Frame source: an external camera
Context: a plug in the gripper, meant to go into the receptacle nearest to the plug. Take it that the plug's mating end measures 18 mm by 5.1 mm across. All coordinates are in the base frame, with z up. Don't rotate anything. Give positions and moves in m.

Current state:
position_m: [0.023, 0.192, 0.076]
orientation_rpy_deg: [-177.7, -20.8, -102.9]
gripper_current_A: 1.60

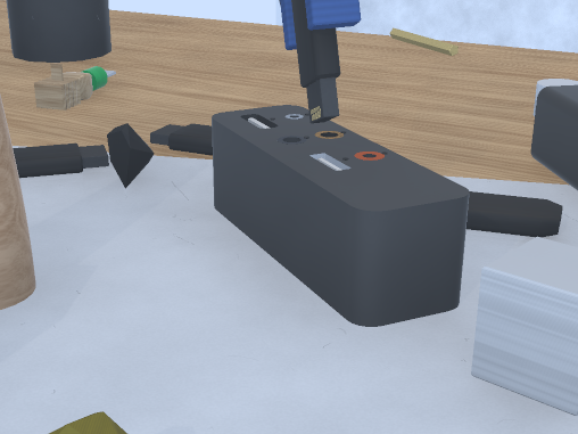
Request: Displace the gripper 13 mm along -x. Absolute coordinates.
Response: [0.010, 0.192, 0.076]
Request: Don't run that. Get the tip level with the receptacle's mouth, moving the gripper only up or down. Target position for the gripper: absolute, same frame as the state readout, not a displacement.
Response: [0.023, 0.192, 0.061]
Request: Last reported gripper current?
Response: 1.60 A
